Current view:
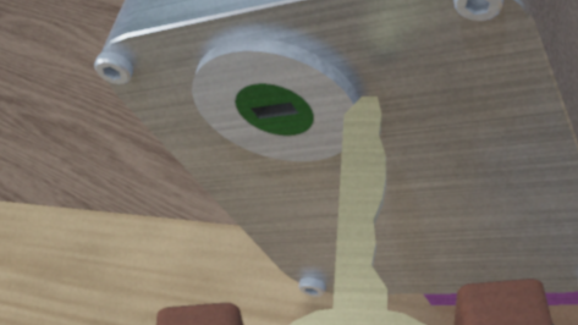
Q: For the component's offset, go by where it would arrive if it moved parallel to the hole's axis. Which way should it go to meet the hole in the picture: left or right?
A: Left
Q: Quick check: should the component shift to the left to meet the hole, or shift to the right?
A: It should shift to the left.
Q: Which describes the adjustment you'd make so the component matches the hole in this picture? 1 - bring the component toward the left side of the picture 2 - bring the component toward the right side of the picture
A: 1
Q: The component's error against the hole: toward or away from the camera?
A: Toward
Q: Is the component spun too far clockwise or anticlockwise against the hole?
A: clockwise
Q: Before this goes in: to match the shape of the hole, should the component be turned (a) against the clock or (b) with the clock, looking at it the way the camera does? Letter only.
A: a
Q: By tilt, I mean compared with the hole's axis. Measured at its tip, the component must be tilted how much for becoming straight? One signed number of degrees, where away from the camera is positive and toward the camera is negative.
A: +7°
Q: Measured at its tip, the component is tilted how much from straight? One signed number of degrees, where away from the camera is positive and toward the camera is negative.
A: -7°
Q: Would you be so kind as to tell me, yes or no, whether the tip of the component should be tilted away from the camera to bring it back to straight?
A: Yes
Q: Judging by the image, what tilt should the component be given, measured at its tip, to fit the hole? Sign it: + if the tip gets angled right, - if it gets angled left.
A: 11°
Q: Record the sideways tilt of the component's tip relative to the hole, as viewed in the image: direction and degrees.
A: Left, 11°
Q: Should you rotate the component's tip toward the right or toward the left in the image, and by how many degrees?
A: Toward the right, 11°
